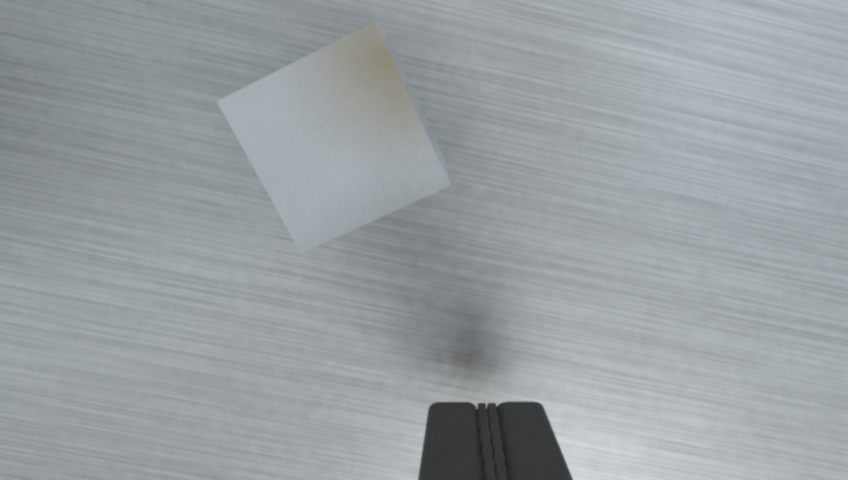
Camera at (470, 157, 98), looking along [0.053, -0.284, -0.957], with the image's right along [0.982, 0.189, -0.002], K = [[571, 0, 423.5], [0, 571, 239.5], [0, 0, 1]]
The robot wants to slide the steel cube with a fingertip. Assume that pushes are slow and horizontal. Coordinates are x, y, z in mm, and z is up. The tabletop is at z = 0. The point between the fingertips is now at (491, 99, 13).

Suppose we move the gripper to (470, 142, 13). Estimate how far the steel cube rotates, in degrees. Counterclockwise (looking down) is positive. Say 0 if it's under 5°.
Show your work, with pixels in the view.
The push goes from (484, 440) to (411, 169).
In the view, it goes mostly up.
The center of mass is at (347, 134).
The push's line passes right of the center of mass.
Pushing up, right of the center of mass, turns it counterclockwise.
Answer: 13
